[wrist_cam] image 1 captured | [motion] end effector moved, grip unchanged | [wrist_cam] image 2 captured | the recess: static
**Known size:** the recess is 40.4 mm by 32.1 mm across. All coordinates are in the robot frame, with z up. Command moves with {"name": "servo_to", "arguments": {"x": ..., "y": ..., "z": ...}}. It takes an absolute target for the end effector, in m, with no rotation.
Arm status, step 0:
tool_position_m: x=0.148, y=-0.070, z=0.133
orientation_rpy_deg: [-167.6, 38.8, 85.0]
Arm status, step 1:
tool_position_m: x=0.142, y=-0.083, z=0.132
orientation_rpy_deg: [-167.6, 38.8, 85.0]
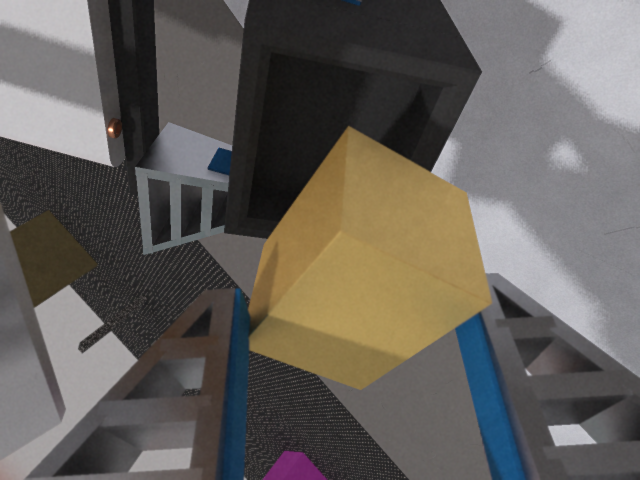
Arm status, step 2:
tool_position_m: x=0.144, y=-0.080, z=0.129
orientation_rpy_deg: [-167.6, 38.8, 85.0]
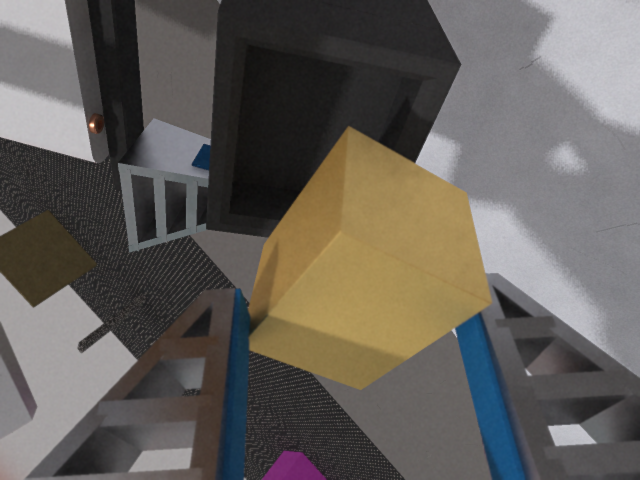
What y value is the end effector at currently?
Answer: -0.080 m

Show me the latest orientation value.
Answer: [-167.6, 38.8, 85.0]
